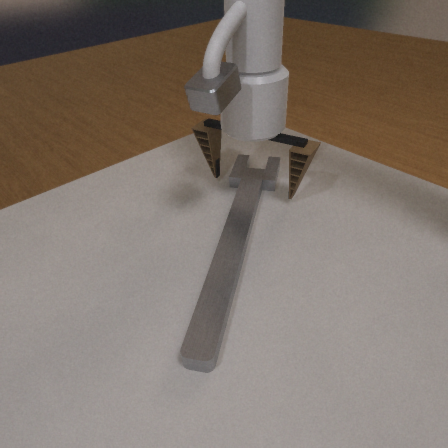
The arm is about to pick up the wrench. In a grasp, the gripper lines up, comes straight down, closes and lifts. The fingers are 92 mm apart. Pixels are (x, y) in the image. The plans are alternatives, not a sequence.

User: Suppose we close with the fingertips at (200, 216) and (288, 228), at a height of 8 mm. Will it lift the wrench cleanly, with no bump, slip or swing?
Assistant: Yes.

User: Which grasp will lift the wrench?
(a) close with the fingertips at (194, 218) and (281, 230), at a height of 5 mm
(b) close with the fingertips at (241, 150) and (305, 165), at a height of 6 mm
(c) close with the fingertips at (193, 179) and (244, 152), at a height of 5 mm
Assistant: (a)

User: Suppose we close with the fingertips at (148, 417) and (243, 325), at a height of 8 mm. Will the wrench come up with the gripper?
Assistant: No

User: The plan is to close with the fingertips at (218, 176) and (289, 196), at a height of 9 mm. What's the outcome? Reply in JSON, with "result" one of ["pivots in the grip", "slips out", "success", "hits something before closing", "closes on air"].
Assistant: {"result": "pivots in the grip"}

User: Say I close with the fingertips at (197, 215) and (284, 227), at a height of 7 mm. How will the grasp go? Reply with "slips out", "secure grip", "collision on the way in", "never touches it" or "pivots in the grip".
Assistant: secure grip

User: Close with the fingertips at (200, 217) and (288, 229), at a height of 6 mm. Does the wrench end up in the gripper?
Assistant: Yes

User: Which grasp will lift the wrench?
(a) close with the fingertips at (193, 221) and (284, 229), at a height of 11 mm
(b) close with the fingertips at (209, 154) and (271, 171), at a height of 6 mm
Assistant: (a)
